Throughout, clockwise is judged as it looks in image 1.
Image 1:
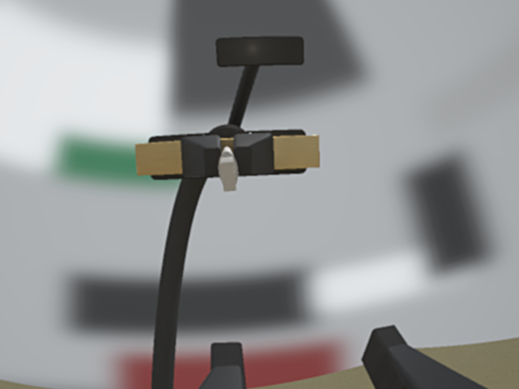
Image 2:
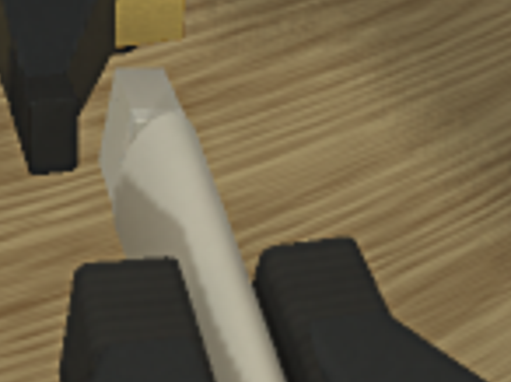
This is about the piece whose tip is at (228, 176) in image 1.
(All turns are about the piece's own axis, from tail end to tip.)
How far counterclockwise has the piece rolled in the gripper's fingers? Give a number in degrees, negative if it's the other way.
4
